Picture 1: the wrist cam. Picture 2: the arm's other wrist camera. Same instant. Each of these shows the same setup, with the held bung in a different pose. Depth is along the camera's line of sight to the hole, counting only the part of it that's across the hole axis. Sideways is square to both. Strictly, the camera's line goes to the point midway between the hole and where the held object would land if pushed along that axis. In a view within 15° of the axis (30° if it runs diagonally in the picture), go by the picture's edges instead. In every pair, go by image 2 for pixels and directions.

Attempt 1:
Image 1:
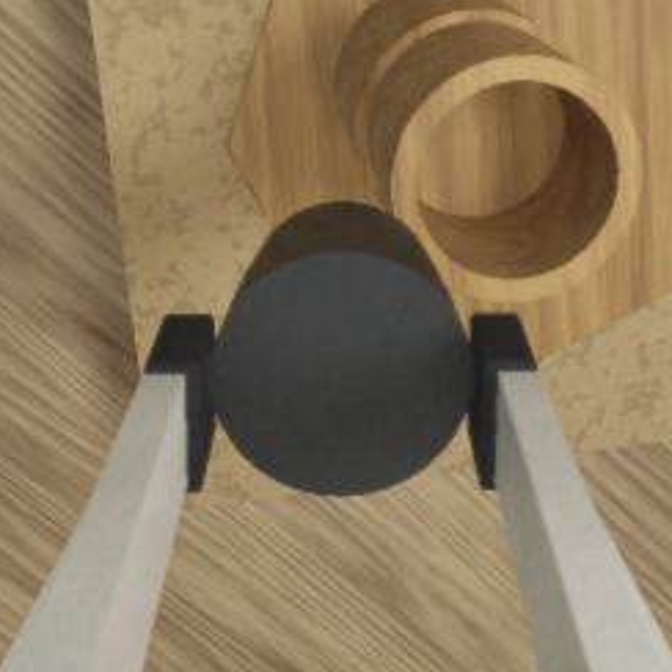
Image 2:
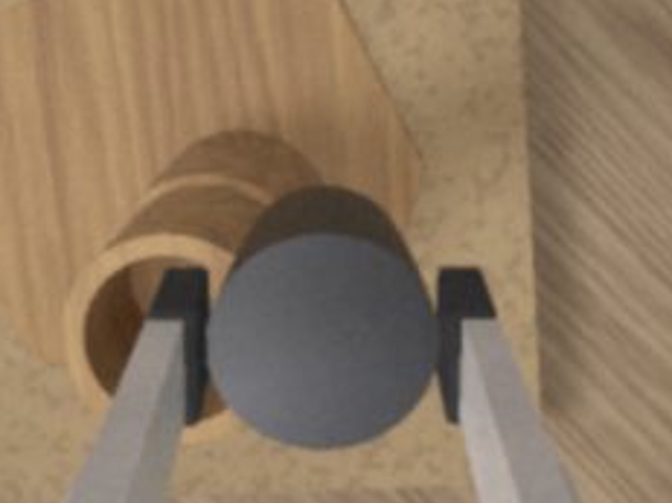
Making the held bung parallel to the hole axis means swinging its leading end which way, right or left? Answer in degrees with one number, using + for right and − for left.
+6
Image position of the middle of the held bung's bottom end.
(324, 264)

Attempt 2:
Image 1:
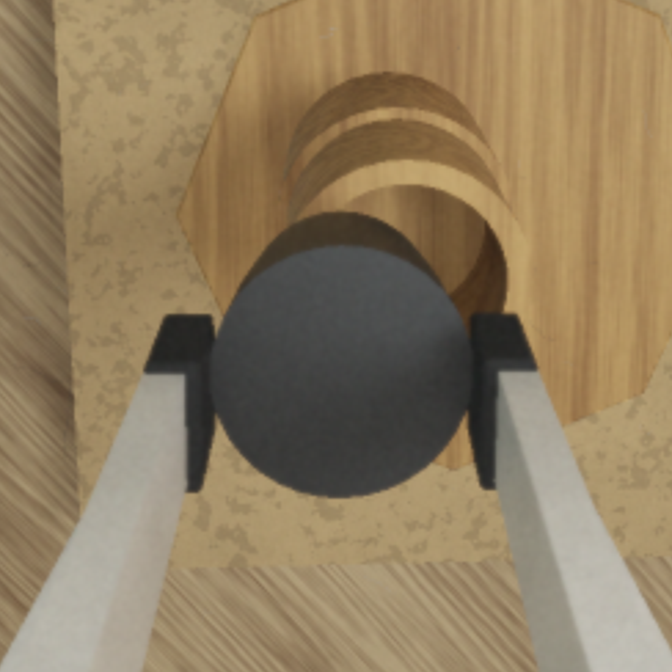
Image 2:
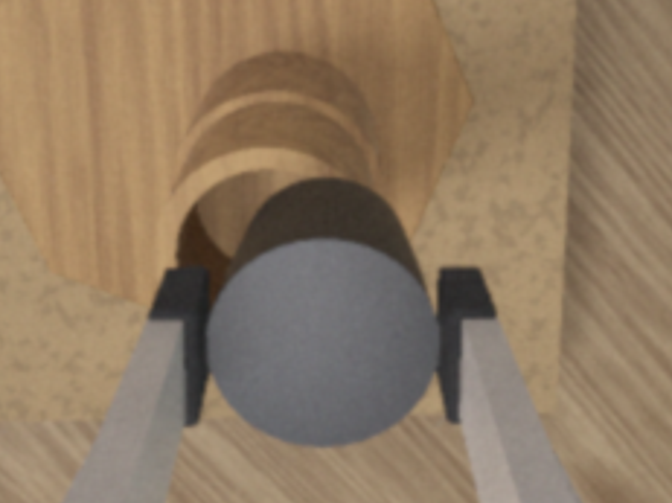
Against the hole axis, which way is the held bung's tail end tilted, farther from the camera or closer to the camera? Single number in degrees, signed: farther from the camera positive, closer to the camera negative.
+3
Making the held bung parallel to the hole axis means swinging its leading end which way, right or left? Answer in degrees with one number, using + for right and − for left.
0
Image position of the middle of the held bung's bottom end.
(325, 253)

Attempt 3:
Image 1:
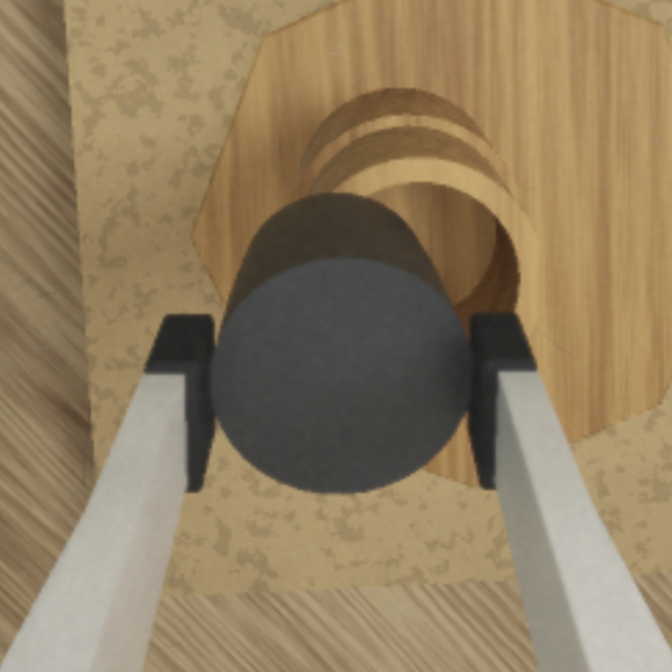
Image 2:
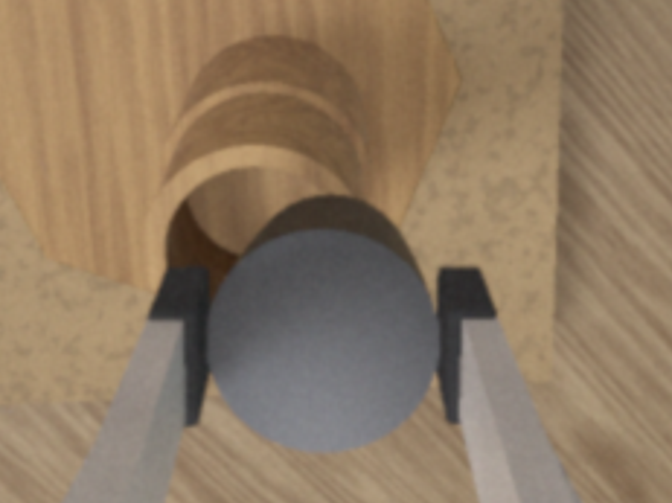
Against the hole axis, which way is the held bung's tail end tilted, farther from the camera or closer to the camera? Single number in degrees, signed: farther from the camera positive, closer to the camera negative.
-8
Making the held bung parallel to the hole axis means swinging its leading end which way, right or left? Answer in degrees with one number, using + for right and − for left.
-3
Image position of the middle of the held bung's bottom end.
(331, 273)

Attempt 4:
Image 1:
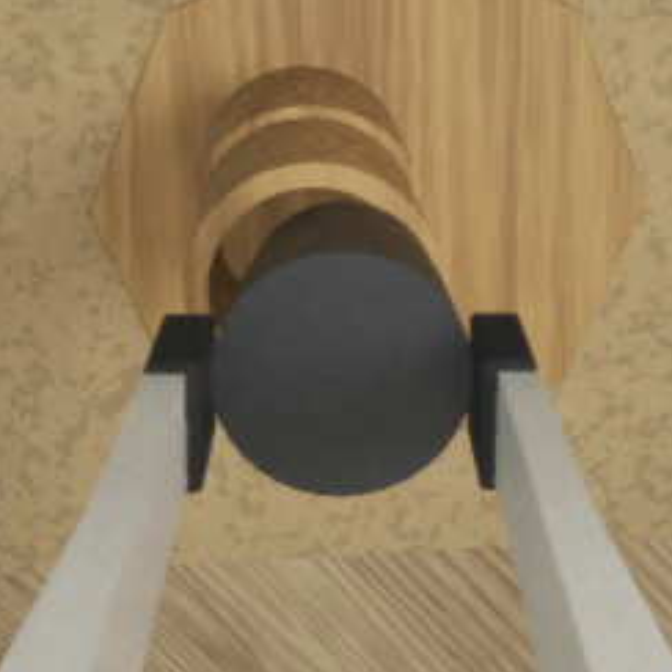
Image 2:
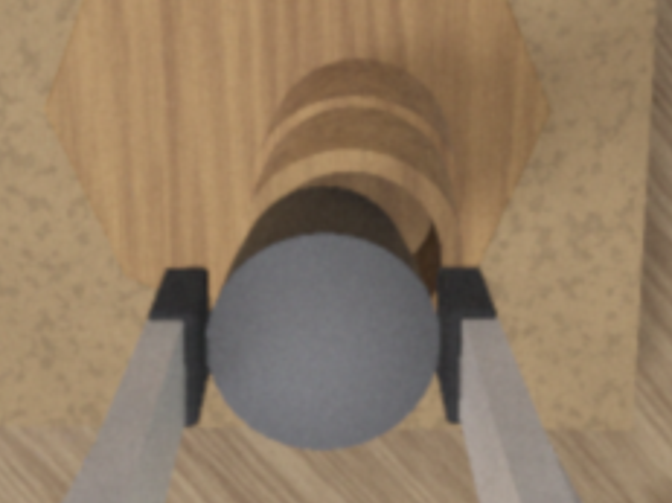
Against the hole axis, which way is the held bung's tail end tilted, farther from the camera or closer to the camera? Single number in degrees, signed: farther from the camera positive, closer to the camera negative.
0
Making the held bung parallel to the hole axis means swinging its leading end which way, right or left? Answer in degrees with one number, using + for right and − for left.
+3
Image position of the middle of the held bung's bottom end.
(324, 264)
